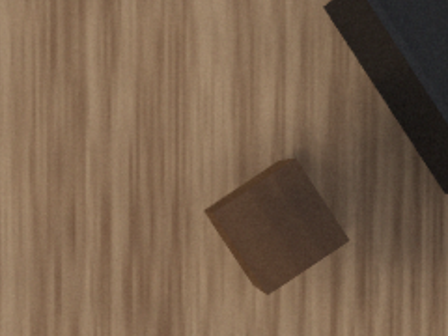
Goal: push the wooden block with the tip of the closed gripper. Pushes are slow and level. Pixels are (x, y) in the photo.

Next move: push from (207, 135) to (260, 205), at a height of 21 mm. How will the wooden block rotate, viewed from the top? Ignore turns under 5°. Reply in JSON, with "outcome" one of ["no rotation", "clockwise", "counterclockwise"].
{"outcome": "no rotation"}
